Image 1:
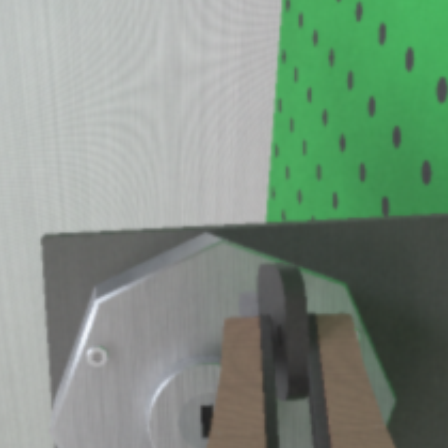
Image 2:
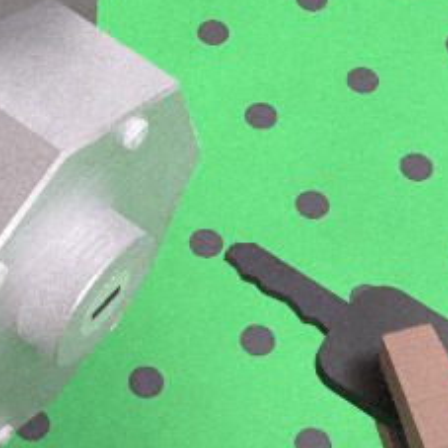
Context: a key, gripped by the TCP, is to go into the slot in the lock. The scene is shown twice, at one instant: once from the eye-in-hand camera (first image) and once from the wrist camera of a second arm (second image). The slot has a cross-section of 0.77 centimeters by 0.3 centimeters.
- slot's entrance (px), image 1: (207, 421)
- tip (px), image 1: (244, 307)
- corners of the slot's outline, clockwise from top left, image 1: (200, 405), (213, 404), (214, 437), (201, 438)
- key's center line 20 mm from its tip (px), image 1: (263, 318)
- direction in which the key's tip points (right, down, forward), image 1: [-0.17, -0.05, 0.98]
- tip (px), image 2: (227, 251)
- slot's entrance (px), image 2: (105, 303)
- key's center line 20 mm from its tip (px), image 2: (319, 309)
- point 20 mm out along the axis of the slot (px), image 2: (197, 370)
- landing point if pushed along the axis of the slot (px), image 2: (194, 228)
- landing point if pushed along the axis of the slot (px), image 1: (238, 302)
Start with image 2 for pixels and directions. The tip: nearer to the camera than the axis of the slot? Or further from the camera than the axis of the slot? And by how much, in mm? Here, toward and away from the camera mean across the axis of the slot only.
further, 20.1 mm
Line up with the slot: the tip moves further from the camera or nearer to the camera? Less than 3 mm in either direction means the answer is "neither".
nearer
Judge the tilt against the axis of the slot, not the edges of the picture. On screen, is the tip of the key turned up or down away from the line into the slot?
down
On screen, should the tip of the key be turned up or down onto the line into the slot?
up
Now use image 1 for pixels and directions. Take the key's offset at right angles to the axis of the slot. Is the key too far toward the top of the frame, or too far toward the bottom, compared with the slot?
Too far toward the top
